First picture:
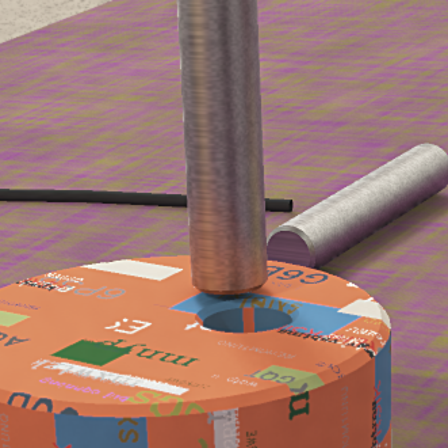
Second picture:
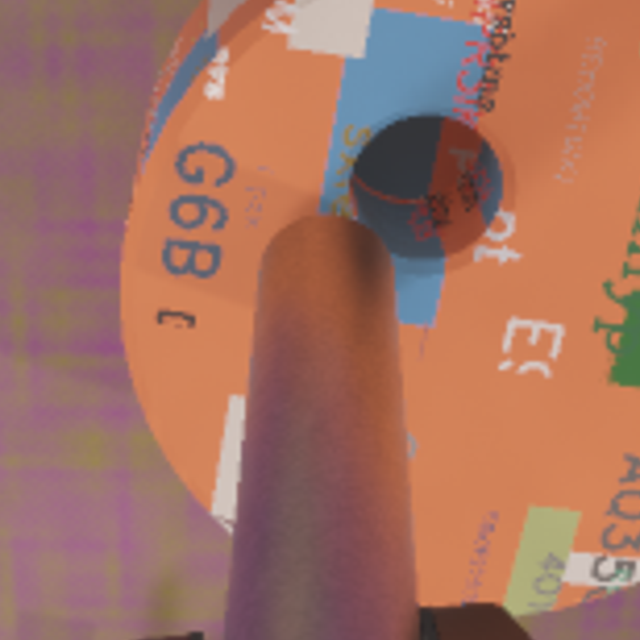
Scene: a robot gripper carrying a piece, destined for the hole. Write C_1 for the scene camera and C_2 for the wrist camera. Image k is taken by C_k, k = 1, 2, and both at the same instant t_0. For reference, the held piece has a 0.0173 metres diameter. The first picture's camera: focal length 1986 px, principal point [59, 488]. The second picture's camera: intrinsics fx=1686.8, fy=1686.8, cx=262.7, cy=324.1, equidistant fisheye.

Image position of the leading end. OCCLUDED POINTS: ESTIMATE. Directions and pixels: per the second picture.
[326, 273]
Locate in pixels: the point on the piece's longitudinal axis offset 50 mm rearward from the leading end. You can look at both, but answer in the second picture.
[324, 477]
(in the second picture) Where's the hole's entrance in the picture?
[427, 192]
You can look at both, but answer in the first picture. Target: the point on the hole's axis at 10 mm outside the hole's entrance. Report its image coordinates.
[245, 271]
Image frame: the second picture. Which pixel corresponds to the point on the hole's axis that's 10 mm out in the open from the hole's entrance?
[435, 220]
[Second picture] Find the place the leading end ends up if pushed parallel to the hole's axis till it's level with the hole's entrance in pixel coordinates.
[325, 268]
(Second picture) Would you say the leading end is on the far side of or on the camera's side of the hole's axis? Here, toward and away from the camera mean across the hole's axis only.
far side
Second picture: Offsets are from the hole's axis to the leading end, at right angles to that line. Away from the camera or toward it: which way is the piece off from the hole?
away
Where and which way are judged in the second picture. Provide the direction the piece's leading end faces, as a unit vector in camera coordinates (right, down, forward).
[0.04, -0.44, 0.90]
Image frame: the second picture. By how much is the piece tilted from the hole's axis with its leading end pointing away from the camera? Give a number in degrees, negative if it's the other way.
-1
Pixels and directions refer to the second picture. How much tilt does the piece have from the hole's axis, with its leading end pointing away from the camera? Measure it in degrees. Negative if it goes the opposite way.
-1
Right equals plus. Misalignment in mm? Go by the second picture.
-15 mm
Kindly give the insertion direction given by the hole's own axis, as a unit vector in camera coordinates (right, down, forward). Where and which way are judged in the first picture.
[0.07, 0.91, 0.40]
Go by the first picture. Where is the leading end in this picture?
[229, 285]
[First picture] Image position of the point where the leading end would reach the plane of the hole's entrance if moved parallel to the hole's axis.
[230, 293]
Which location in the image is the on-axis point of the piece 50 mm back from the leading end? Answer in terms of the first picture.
[219, 62]
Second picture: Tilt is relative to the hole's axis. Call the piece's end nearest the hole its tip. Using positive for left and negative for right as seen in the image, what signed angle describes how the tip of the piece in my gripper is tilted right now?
-3°
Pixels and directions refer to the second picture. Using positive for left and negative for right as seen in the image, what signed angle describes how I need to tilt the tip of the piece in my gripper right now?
3°
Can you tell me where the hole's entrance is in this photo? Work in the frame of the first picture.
[246, 315]
